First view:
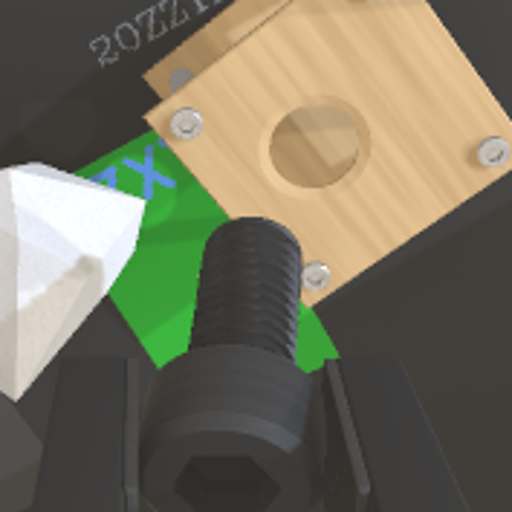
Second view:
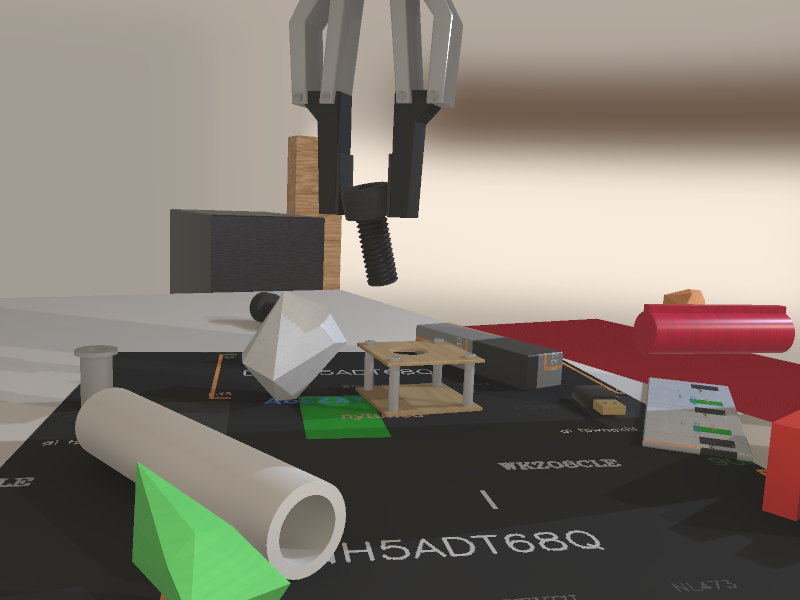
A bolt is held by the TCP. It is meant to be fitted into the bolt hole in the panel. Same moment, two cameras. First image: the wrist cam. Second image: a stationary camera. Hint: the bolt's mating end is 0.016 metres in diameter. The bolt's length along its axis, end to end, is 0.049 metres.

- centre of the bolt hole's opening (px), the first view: [314, 148]
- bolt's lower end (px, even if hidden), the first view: [253, 253]
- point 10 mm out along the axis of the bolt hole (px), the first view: [322, 169]
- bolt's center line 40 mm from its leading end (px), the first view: [231, 439]
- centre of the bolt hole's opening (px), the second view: [408, 350]
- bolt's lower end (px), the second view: [383, 282]
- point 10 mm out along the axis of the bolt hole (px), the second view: [409, 331]
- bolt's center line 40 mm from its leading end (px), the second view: [368, 204]
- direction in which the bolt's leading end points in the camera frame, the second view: [0.17, 0.94, 0.29]
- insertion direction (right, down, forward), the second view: [-0.04, 0.99, 0.13]
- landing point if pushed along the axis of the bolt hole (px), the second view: [380, 349]
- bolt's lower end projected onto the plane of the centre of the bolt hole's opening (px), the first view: [237, 171]
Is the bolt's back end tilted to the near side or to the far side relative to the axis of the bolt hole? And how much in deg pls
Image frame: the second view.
near side, 9.6 degrees
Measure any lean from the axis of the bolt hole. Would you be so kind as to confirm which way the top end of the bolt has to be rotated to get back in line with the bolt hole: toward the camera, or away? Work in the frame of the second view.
Away
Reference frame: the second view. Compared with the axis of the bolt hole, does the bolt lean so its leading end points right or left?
right
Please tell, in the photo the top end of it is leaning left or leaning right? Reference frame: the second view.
left
